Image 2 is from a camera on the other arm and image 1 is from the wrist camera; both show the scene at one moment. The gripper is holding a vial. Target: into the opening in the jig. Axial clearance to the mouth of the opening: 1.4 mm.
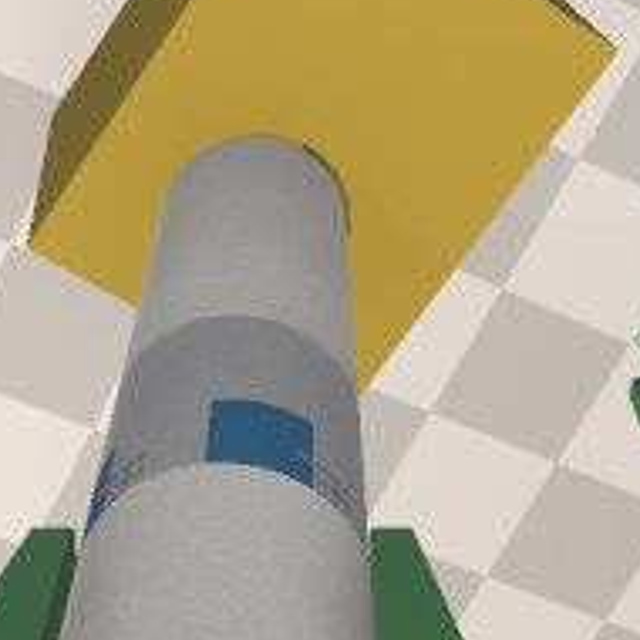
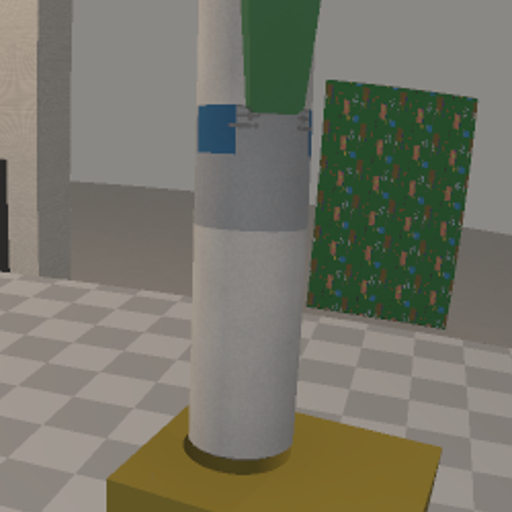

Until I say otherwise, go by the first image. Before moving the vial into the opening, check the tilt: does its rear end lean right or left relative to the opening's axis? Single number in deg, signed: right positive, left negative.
-6
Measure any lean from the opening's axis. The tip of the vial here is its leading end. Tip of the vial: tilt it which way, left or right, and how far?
6° to the left
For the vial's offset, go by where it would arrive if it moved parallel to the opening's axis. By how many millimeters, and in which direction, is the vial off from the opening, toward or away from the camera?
1 mm toward the camera
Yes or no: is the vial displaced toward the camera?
Yes
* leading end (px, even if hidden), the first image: (253, 219)
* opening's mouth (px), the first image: (257, 222)
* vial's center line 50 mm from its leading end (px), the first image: (239, 395)
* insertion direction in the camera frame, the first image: [-0.10, -0.32, 0.94]
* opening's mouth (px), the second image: (237, 446)
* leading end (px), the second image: (240, 440)
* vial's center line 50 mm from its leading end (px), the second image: (249, 249)
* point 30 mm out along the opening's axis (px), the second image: (245, 339)
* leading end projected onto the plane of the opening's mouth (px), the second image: (240, 444)
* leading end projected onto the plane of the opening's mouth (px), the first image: (252, 216)
